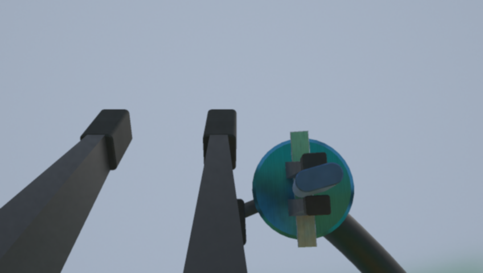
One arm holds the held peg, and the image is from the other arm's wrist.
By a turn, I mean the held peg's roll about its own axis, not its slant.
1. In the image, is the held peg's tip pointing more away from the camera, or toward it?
toward

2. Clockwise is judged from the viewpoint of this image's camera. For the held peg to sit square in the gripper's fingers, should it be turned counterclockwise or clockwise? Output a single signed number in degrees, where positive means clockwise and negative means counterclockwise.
13

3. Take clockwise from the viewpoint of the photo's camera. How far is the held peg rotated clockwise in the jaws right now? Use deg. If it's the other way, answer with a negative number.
-13

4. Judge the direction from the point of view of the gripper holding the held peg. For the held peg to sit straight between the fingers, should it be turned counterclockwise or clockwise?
counterclockwise

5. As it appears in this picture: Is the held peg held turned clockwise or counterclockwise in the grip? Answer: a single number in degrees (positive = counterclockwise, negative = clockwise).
13
